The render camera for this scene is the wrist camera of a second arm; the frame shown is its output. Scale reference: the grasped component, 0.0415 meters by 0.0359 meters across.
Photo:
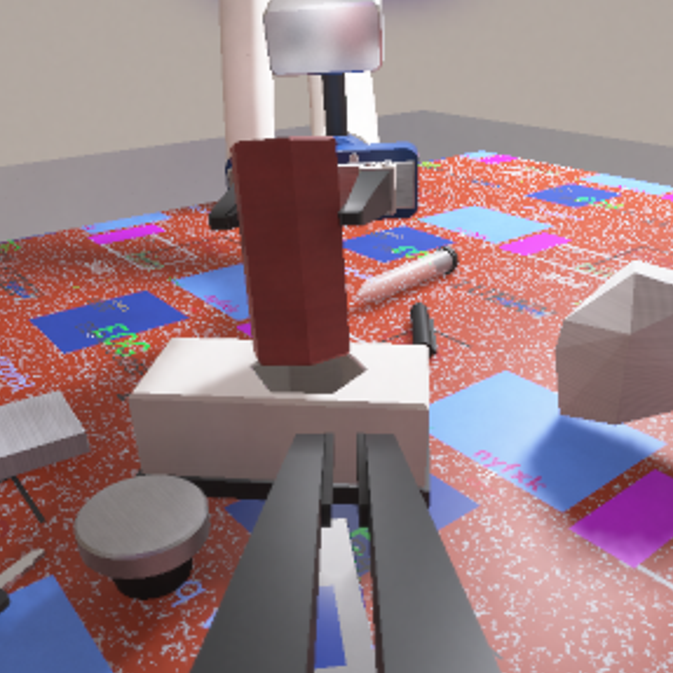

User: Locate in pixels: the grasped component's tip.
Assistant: (301, 354)
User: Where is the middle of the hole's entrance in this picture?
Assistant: (308, 367)
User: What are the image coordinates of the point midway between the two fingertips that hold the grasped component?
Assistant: (283, 221)
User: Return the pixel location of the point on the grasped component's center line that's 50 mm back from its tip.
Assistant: (289, 225)
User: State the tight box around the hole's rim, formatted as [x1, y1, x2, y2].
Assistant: [253, 345, 362, 392]
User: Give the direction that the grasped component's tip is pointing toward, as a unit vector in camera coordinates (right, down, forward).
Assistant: [0.07, 0.94, 0.32]
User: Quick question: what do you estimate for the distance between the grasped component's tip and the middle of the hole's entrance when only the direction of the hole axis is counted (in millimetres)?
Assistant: 5.6 mm
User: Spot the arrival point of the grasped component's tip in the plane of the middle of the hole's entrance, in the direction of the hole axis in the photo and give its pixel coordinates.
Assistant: (301, 366)
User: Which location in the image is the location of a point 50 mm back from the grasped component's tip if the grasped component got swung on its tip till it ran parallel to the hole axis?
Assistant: (295, 230)
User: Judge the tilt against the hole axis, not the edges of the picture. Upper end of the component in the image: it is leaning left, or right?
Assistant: left
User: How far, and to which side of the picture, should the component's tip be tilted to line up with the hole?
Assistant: 3° to the left
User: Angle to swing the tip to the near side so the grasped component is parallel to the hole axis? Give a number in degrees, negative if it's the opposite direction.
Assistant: -12
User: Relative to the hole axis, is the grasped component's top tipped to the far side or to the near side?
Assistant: far side
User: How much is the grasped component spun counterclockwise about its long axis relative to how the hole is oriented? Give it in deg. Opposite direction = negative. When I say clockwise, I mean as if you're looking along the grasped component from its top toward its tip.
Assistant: -11
